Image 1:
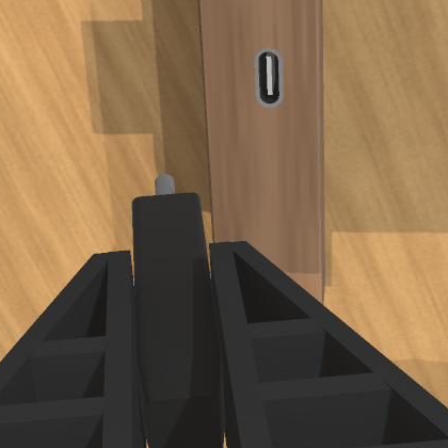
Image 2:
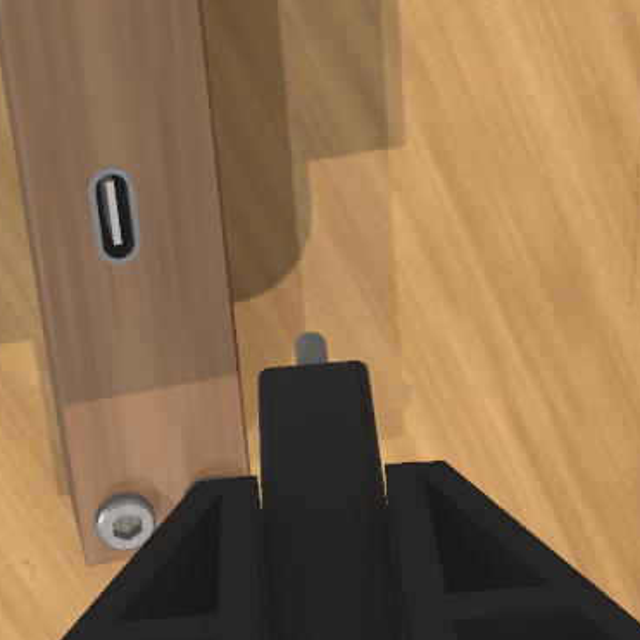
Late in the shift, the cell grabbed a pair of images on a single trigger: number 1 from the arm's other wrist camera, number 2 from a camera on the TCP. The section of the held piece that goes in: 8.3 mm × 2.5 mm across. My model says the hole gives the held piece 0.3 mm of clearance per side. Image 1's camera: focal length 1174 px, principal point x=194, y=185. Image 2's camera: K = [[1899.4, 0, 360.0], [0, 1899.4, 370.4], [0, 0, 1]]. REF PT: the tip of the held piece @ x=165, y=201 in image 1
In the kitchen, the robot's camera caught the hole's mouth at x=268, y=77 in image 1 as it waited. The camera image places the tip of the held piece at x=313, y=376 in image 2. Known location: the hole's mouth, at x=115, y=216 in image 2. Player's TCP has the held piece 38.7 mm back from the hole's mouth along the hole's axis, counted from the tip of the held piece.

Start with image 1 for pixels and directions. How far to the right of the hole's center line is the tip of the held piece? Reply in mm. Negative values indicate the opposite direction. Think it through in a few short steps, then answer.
Tip at x=165, y=201, hole at x=268, y=77
Gap along the axis ≈ 38.7 mm
Pushed straight in, it lands at x=203, y=81
Its miss has a component of 62.0 px to the left
Scale that way ≈ 6.33 px/mm
Offset = 62.0 / 6.33 = 9.8 mm
Answer: -9.8
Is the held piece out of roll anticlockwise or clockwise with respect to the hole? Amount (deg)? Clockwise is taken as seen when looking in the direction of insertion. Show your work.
Across its tip, its midline runs from x=156, y=201 to x=175, y=200
Matched to the hole, that would run from x=156, y=201 to x=175, y=200
So it's rolled about 0°
Answer: 0 deg
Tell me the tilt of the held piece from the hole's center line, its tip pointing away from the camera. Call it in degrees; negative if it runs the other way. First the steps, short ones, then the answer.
If it were straight, the held piece would be seen about 31° from end-on
It's seen about 29° from end-on
Its back end leans 31 - 29 = 2° nearer to the camera, so its tip points further from the camera
Answer: 2
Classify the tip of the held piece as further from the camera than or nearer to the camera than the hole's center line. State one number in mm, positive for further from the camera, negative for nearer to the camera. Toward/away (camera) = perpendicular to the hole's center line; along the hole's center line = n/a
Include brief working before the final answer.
Image 1: tip at x=165, y=201, hole at x=268, y=77
Image 2: tip at x=313, y=376, hole at x=115, y=216
Let g be the gap along the axis, d the offset away from image 1's camera, and s the offset to the right in image 1
s ≈ -9.8 mm
In image 1 it looks 18.2 mm out along the axis: 0.41 g + 0.91 d + 0.06 s = 18.2
In image 2 it looks 17.3 mm out along the axis: 0.41 g - 0.81 d - 0.43 s = 17.3
Solving: g = 38.5 mm, d = 3.3 mm
Answer: 3.3
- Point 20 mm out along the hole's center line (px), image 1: x=257, y=134
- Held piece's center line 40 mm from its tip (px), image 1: x=182, y=395
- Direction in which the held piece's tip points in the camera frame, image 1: [-0.06, -0.48, 0.88]
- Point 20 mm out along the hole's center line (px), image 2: x=148, y=305
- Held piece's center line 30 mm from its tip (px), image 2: x=331, y=593
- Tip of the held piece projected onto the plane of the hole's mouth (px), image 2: x=219, y=193
